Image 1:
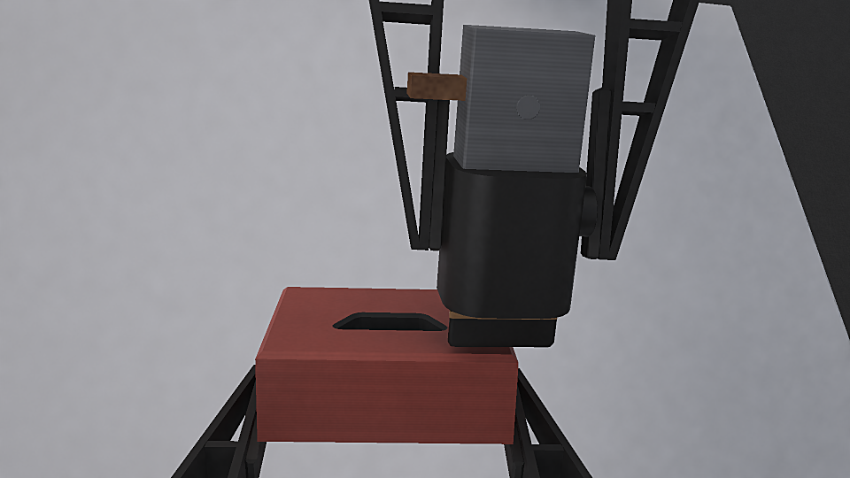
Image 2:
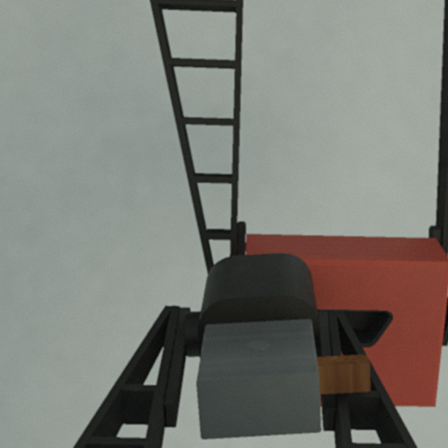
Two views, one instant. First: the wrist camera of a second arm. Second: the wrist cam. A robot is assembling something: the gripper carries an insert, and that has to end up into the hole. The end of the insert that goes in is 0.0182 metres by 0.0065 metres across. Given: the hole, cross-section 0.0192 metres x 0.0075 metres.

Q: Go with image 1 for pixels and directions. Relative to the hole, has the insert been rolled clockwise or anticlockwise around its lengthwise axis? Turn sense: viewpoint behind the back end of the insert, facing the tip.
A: Anticlockwise

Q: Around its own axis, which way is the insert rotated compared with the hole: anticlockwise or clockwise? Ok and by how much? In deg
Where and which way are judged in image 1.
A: Anticlockwise, 5°

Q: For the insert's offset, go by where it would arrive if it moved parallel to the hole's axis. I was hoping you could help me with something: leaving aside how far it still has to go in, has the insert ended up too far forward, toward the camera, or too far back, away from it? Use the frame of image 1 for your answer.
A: forward

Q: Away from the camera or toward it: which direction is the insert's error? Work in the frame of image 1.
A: Toward the camera.

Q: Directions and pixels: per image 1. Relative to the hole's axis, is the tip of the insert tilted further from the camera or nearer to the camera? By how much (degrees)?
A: Further, 2°

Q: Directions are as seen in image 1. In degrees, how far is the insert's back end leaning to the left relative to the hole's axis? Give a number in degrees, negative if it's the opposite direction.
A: -2

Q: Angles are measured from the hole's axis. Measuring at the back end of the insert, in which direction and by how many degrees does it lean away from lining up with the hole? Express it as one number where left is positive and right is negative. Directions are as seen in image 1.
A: -2°

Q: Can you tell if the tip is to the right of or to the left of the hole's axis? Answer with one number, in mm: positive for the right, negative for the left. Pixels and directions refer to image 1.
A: 19.0

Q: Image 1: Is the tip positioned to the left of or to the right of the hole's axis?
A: Right
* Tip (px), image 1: (497, 339)
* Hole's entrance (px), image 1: (390, 321)
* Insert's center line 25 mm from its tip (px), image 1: (511, 197)
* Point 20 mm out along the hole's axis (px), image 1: (392, 214)
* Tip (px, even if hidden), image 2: (260, 285)
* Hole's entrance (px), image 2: (344, 328)
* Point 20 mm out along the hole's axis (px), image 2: (356, 374)
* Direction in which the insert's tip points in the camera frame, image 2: [-0.04, -0.26, 0.96]
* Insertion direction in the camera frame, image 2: [-0.07, -0.30, 0.95]
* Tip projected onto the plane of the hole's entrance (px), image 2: (260, 283)
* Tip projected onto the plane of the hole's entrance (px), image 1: (497, 344)
